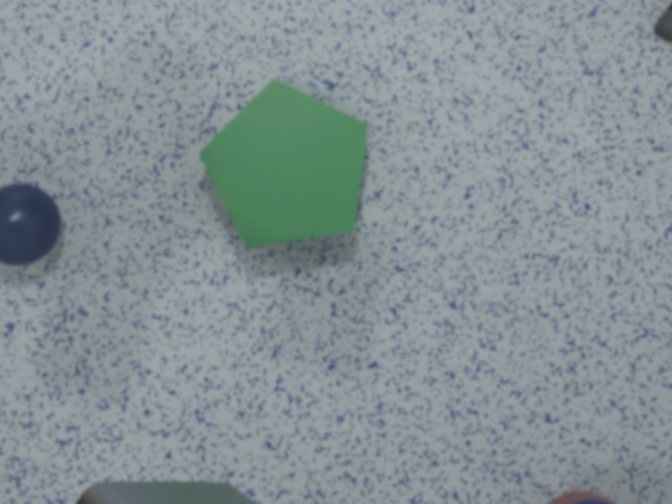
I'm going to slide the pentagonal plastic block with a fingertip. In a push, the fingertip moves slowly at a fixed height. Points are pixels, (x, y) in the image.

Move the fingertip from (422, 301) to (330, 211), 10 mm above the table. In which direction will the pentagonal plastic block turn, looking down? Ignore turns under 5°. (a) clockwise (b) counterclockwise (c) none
c
